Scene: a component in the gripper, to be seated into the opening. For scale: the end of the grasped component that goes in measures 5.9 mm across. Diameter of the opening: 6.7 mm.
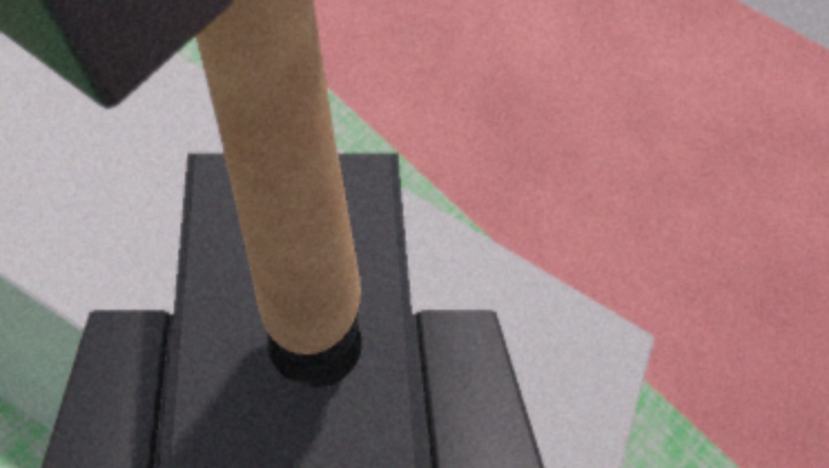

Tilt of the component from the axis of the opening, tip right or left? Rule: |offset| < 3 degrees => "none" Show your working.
Tip at (317, 334)
30 mm back along its center line: (263, 62)
If it were straight, that would be at (325, 39)
The difference has a component of 60.4 px left
At about 18.9 px/mm, that's 60.4 / 18.9 = 3.2 mm
Its rear end leans asin(3.2 / 30) = 6° that way, so its tip points right
Answer: right
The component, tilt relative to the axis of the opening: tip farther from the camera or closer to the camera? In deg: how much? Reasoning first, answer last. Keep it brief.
Tip at (317, 334)
30 mm back along its center line: (263, 62)
If it were straight, that would be at (325, 39)
The difference has a component of 22.0 px closer to the camera
At about 14.16 px/mm, that's 22.0 / 14.16 = 1.6 mm
Its rear end leans asin(1.6 / 30) = 3° that way, so its tip points farther from the camera
Answer: farther, 3 degrees
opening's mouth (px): (314, 341)
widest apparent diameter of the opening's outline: 95 px
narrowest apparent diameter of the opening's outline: 89 px
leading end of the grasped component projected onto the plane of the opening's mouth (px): (317, 343)
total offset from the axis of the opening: 0.3 mm
